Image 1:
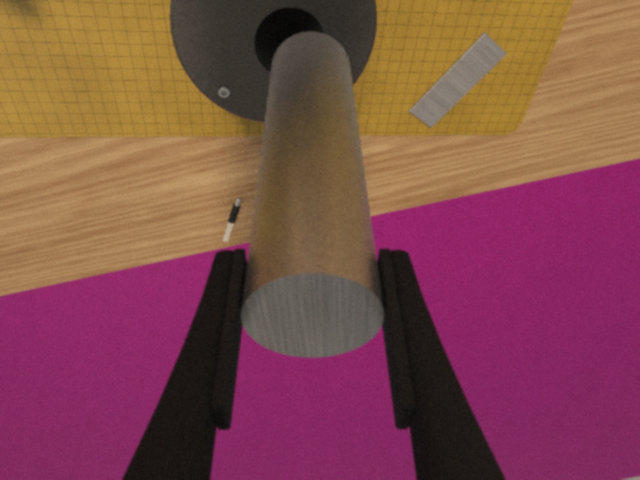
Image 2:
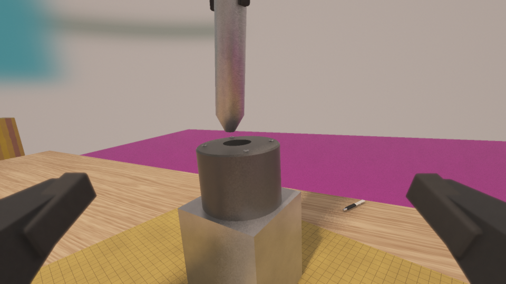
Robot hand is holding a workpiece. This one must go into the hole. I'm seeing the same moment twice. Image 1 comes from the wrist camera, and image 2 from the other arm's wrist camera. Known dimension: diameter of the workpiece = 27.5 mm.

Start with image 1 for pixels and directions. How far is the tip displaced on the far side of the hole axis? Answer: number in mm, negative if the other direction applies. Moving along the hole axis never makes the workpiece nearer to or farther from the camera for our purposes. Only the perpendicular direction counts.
-0.4

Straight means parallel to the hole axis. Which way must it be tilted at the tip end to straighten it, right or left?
left

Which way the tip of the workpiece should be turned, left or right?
It should be turned to the left.

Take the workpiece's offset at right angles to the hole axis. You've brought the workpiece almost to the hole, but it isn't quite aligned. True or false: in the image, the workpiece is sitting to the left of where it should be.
False
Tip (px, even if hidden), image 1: (310, 51)
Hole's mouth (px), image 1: (290, 44)
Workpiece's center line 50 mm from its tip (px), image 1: (311, 122)
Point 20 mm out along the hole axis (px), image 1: (294, 67)
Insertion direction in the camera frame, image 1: [-0.12, -0.70, 0.71]
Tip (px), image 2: (229, 131)
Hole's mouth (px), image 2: (237, 142)
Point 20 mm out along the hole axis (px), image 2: (235, 122)
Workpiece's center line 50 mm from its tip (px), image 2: (230, 78)
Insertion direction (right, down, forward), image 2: [0.06, 0.97, 0.22]
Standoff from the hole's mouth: 11.2 mm
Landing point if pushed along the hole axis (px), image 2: (230, 142)
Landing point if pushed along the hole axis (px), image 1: (307, 38)
